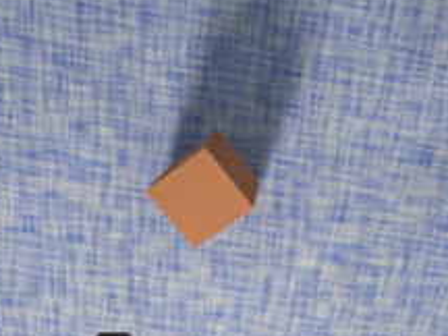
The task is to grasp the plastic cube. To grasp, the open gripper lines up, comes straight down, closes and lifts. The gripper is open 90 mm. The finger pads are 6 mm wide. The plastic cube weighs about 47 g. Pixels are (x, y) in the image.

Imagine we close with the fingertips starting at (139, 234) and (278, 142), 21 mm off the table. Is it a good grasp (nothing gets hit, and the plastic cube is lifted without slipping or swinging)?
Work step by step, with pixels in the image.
Way in: clear.
The fingers overlap it by 16 mm from their tips.
Width at the pads: 37 mm
Once gripped, the pads press on it head-on.
Weight: about 47 g
Center of mass: (206, 187), 1 mm horizontally from the middle of where it's gripped
The pads can hold that.
Answer: Yes.
